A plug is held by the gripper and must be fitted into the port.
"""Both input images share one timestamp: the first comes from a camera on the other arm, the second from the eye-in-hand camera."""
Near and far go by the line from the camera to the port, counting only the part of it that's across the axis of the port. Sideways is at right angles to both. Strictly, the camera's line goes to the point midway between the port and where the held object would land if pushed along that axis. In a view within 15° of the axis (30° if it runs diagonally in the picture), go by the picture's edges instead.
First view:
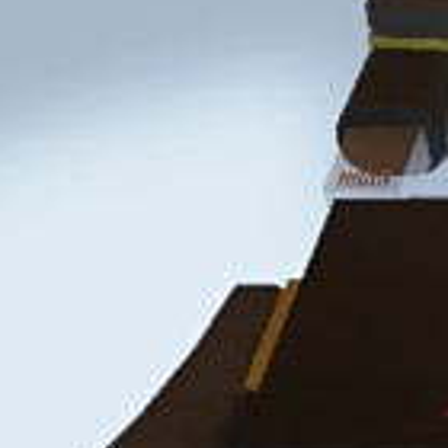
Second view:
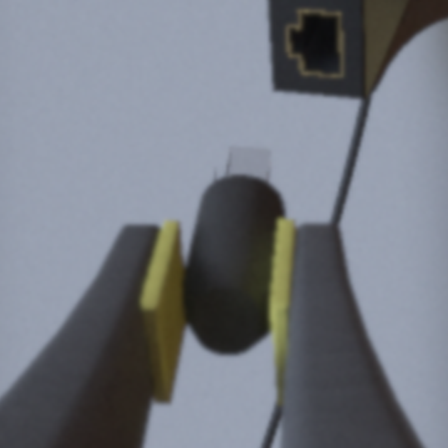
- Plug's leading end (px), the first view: (365, 207)
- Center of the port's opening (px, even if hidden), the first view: (431, 255)
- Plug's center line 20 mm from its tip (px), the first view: (397, 123)
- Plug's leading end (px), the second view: (249, 177)
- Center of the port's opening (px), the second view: (320, 43)
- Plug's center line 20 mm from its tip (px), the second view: (239, 239)
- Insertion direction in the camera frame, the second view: [0.22, -0.56, 0.80]
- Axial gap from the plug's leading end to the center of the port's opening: 25.7 mm
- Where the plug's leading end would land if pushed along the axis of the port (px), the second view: (289, 102)
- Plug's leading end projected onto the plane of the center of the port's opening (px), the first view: (332, 300)

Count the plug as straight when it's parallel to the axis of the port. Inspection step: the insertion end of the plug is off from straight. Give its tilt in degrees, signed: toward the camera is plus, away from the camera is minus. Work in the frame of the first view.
-14°

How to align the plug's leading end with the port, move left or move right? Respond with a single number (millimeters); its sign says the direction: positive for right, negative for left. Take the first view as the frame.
10.0

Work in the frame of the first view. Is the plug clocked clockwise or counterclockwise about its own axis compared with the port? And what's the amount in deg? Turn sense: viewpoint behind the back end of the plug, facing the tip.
6° clockwise

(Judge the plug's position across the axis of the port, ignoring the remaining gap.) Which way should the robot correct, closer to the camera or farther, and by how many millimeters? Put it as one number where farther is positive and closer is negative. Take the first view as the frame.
-10.2 mm

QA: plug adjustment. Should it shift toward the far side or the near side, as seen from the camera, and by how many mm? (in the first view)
Near side, 10.2 mm

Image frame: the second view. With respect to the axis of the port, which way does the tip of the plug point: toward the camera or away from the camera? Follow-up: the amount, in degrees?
12° away

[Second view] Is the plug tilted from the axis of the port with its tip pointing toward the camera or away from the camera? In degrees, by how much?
12° away
